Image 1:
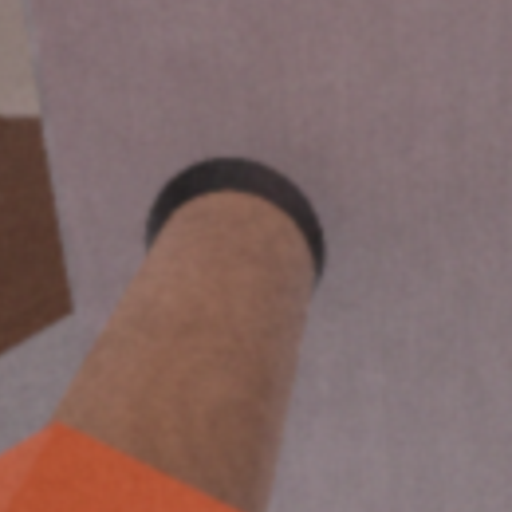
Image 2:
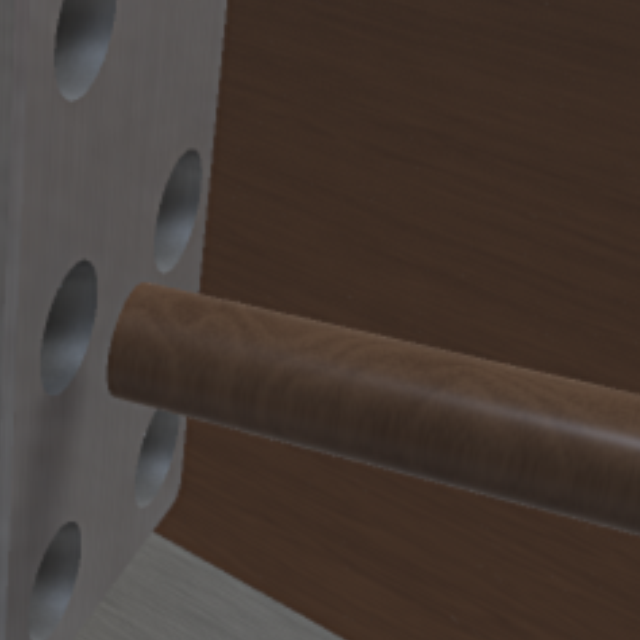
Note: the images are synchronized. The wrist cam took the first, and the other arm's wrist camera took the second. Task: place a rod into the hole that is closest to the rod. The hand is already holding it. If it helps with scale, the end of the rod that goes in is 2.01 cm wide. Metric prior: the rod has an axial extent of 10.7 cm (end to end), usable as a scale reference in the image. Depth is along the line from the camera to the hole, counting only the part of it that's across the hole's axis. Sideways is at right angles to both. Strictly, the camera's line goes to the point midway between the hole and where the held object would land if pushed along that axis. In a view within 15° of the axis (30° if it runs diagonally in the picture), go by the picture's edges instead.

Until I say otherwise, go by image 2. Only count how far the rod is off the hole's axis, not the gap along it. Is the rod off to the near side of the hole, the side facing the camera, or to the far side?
far
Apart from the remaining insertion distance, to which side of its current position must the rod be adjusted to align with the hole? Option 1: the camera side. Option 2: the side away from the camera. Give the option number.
1
